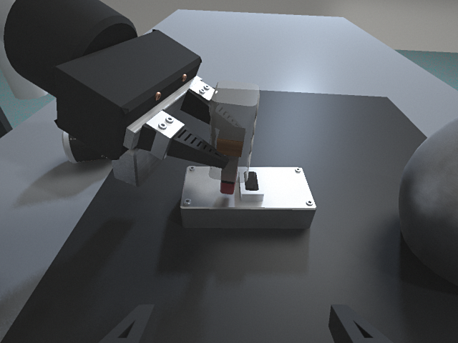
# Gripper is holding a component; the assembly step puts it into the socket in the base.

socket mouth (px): [251, 180]
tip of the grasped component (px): [228, 183]
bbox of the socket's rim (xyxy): [243, 171, 259, 190]
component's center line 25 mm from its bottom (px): [230, 160]
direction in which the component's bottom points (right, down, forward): [-0.06, 0.72, 0.69]
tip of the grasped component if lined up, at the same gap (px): [251, 179]
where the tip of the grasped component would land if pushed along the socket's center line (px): [228, 184]

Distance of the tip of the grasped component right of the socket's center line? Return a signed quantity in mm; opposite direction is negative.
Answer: -17.7

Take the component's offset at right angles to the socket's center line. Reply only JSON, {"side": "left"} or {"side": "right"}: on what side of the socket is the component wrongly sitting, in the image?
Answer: {"side": "left"}

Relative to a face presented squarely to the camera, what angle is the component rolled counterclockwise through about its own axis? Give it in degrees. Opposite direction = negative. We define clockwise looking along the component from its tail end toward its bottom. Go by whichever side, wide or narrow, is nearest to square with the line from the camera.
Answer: -5

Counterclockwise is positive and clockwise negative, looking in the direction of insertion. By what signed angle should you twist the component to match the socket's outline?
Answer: +9°

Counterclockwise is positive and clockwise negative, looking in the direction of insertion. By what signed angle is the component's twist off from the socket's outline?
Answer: -9°

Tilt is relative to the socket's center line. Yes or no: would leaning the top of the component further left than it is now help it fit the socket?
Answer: yes

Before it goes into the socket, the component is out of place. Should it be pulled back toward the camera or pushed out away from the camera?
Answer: Pushed out

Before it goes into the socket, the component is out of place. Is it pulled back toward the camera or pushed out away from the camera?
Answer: Pulled back

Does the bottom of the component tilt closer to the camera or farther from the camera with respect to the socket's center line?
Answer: farther

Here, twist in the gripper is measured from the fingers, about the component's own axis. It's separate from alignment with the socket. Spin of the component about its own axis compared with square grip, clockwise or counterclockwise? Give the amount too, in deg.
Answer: 11 deg counterclockwise
